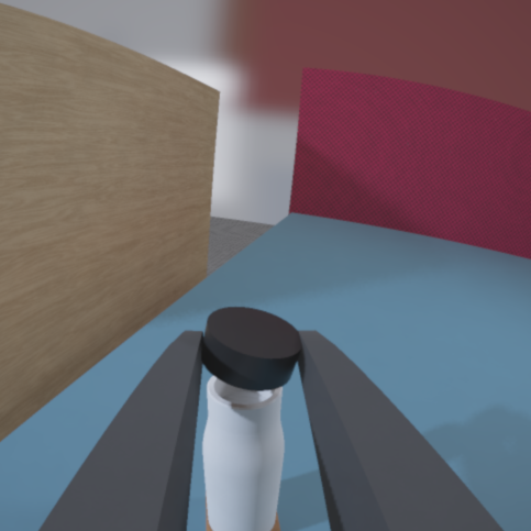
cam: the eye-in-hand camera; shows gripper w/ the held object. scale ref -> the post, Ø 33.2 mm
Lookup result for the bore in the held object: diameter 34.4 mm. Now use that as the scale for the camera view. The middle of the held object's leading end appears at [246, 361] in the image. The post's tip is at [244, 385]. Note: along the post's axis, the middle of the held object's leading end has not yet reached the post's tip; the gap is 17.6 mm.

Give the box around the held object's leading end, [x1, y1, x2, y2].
[200, 336, 291, 391]
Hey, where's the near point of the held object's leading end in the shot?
[245, 390]
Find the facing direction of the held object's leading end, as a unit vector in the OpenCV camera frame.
[-0.21, 0.90, 0.37]
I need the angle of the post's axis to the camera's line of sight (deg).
54°
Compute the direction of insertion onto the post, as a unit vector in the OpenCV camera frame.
[0.00, 0.94, 0.35]
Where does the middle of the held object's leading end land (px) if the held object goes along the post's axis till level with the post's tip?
[246, 396]
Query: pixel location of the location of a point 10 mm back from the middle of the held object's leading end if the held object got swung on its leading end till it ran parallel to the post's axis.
[247, 339]
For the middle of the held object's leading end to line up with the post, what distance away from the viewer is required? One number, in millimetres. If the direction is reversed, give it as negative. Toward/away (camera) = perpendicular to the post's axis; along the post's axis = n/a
8
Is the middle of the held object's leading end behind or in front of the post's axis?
In front
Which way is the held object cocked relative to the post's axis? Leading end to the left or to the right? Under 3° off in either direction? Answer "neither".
Left
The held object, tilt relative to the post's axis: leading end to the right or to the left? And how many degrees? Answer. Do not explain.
Left, 12°
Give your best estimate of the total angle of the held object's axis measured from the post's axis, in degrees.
12°
